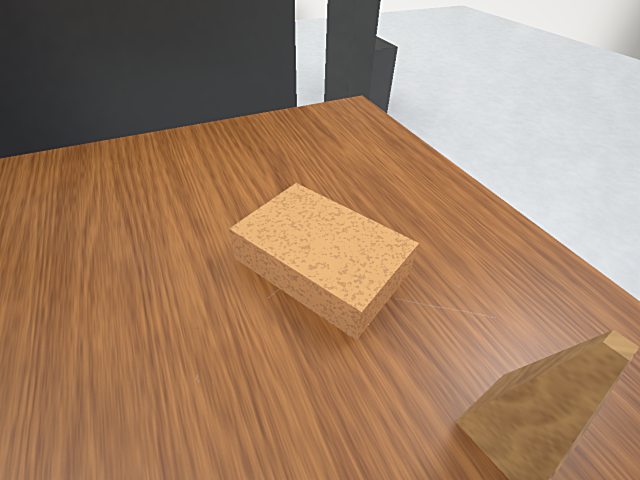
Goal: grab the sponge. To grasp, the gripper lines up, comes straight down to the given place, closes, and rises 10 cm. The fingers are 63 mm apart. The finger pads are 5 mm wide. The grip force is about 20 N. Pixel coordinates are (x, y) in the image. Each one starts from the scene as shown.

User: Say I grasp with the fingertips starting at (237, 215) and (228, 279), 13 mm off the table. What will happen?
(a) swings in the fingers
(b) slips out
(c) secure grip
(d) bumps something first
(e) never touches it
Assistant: b

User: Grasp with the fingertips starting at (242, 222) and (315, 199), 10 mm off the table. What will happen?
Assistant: It slips out as the fingers close.
